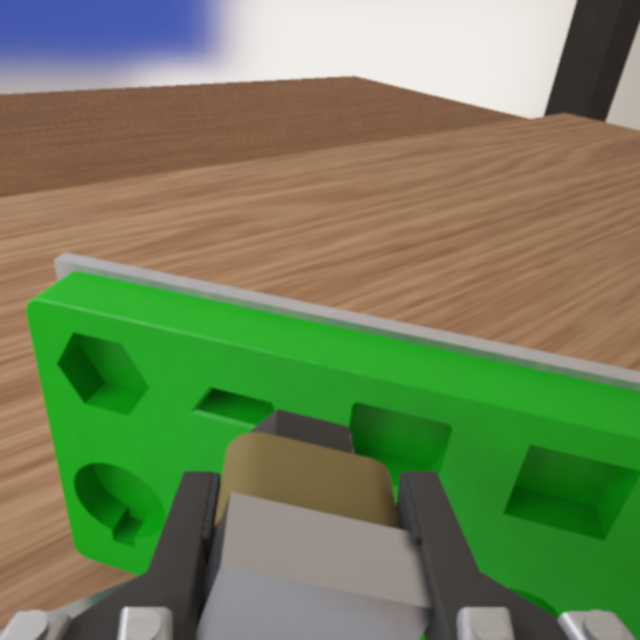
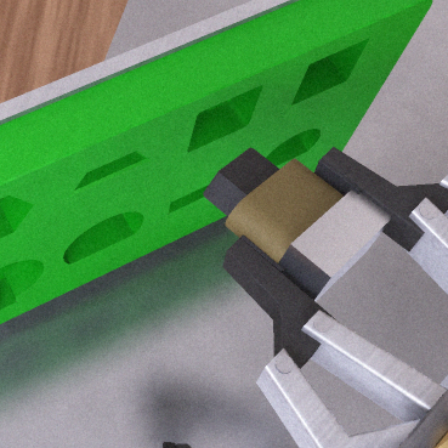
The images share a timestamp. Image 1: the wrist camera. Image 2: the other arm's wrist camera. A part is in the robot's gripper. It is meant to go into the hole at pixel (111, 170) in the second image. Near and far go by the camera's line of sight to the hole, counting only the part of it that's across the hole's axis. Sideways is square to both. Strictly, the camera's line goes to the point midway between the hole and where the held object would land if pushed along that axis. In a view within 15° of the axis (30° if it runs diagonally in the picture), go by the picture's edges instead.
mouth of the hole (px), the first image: [239, 410]
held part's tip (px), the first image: [307, 430]
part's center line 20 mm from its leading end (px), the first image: [309, 501]
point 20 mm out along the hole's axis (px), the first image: [211, 458]
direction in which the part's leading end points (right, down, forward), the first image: [0.00, -0.48, 0.88]
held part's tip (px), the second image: [230, 166]
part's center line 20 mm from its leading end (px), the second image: [283, 209]
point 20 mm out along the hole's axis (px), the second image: [140, 218]
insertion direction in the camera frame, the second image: [-0.45, -0.79, 0.42]
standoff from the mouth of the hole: 26.2 mm
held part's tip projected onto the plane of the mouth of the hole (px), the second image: [186, 102]
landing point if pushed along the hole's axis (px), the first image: [334, 363]
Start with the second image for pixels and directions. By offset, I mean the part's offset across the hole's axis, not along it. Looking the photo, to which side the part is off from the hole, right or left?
Right
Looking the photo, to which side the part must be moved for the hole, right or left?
Left
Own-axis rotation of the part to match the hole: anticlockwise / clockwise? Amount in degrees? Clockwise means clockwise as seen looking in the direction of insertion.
anticlockwise, 12.9 degrees
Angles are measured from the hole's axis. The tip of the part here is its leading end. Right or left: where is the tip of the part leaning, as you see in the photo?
left
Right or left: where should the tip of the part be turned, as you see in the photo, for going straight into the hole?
right
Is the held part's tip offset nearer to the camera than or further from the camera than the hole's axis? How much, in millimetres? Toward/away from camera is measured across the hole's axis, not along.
nearer, 12.9 mm
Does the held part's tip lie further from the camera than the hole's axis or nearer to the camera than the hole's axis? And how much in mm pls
nearer, 12.9 mm
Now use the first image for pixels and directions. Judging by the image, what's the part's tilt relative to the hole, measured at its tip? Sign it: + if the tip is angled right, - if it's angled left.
-14.6°
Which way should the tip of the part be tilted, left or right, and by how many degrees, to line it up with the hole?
Right, 14.6 degrees
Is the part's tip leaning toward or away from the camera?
It's leaning away from the camera.
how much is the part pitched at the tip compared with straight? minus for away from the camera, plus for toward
-7.5°
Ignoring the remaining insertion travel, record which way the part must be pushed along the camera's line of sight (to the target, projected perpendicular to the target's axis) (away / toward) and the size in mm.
Away, 30.1 mm
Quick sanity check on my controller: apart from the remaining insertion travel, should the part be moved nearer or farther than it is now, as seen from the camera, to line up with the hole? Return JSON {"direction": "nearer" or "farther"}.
{"direction": "farther"}
